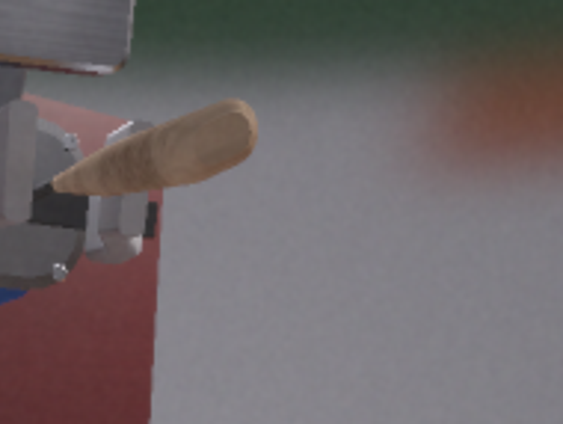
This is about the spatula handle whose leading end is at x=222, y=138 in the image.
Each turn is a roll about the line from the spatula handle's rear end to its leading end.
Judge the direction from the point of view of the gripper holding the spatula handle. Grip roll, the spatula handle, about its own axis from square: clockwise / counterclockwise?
Clockwise
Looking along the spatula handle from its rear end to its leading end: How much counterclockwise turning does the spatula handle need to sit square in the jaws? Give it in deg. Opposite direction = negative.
29
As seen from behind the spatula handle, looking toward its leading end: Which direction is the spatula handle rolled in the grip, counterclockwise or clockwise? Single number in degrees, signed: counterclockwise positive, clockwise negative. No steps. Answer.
-29
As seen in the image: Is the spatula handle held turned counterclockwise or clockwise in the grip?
Counterclockwise
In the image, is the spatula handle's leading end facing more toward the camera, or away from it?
Toward
